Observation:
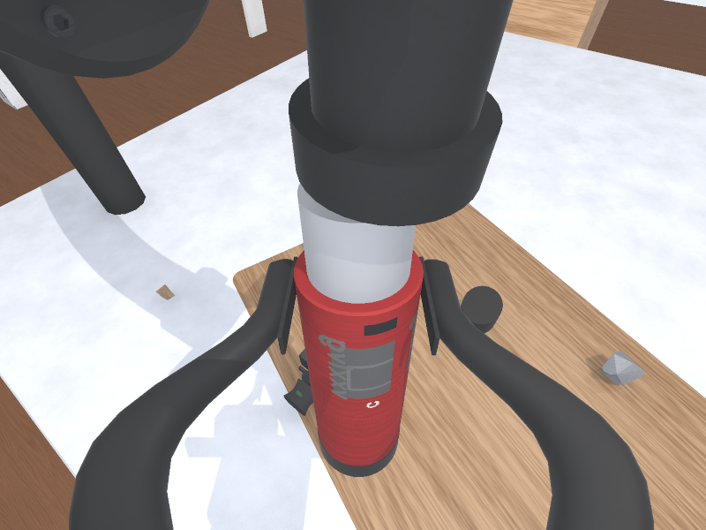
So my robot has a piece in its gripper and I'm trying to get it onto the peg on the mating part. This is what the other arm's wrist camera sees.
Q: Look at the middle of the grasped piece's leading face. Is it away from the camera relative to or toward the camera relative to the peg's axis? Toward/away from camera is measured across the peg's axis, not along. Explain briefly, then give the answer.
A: Leading end at x=388, y=162, peg at x=358, y=188
Gap along the axis ≈ 7.2 mm
Pushed straight on, it lands at x=386, y=195
Its miss has a component of 6.1 px toward the camera
Scale that way ≈ 2.43 px/mm
Offset = 6.1 / 2.43 = 2.5 mm
Answer: toward

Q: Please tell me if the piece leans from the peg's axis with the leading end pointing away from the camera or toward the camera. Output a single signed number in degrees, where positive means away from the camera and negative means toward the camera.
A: 10
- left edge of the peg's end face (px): x=298, y=187
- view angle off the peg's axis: 61°
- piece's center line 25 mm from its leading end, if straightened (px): x=397, y=3
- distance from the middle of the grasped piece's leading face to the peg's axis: 6.4 mm
